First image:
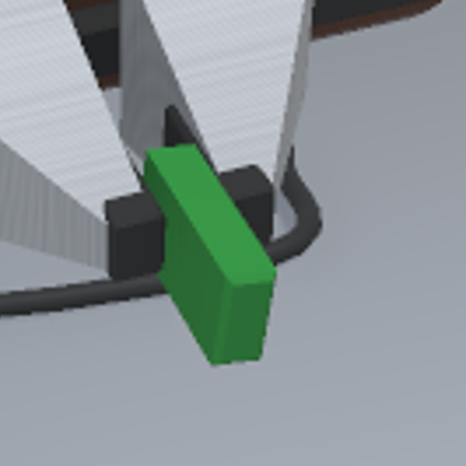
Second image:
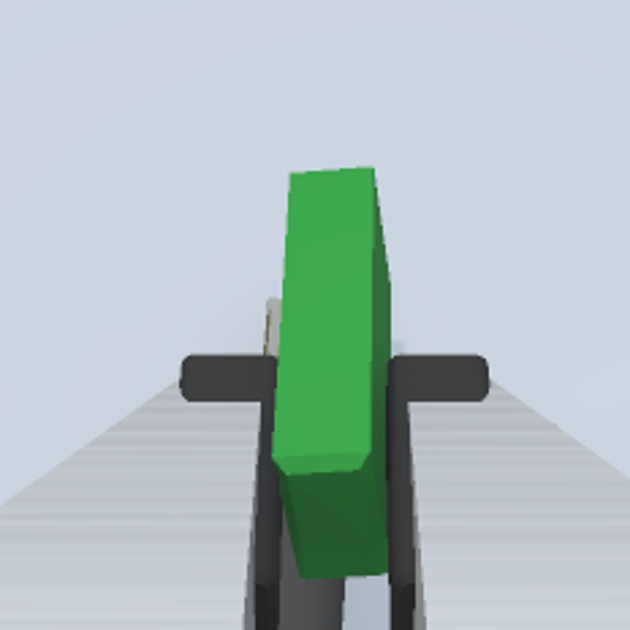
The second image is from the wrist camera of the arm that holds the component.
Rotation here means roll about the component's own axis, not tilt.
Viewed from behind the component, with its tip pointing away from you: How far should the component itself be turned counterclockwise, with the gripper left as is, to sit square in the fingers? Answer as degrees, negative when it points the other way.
-7.2
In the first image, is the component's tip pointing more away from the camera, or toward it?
Toward
